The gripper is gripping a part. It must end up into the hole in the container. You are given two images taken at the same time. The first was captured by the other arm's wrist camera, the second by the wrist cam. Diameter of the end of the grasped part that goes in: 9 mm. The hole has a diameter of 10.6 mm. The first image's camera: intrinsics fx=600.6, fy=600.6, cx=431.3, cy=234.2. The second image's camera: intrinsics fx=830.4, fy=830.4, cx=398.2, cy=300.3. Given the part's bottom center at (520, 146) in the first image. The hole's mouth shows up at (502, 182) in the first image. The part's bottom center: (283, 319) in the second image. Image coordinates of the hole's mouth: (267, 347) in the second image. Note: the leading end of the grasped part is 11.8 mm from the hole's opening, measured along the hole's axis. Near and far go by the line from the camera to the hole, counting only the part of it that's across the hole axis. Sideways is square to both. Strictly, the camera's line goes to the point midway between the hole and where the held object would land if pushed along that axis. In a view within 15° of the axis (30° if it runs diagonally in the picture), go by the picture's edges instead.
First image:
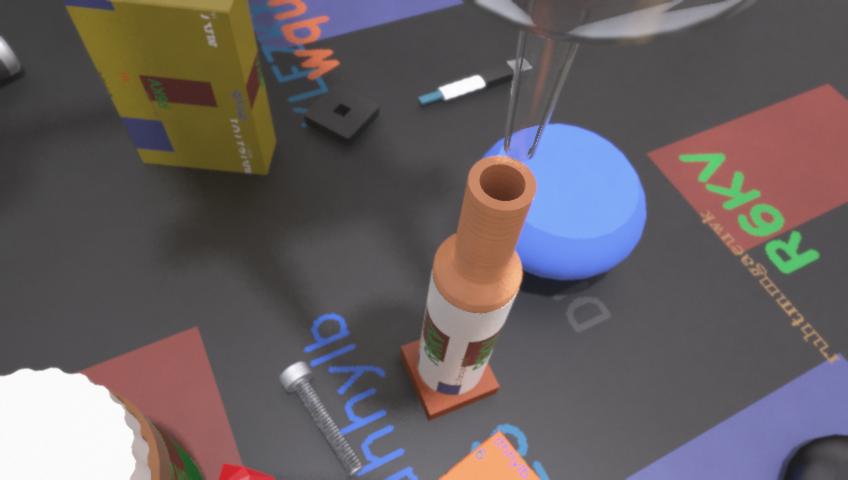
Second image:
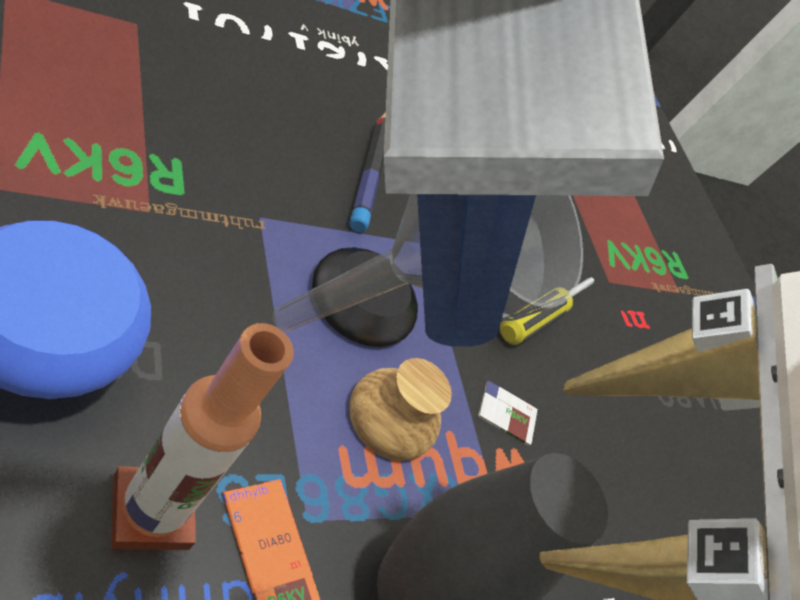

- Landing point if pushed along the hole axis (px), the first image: (510, 180)
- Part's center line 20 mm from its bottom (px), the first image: (532, 102)
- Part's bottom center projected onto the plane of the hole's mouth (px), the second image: (267, 341)
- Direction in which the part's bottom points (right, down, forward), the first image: [0.04, 0.25, 0.97]
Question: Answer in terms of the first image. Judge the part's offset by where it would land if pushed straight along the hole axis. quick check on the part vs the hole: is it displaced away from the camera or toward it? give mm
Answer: away from the camera, 1 mm
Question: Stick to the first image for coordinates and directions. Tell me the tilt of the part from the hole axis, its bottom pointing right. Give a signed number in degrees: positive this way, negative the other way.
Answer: 1
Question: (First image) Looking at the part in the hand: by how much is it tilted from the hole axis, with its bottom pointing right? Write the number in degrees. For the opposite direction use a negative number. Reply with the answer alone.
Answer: 1
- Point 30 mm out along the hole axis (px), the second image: (309, 286)
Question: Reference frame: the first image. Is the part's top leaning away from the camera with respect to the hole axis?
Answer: No
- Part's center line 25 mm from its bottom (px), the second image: (343, 291)
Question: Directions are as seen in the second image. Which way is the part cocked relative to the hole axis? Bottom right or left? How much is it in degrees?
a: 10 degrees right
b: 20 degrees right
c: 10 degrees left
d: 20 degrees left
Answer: d
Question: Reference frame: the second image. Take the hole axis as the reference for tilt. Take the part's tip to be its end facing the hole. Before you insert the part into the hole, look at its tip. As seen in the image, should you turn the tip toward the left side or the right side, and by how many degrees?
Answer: The right side, 20 degrees
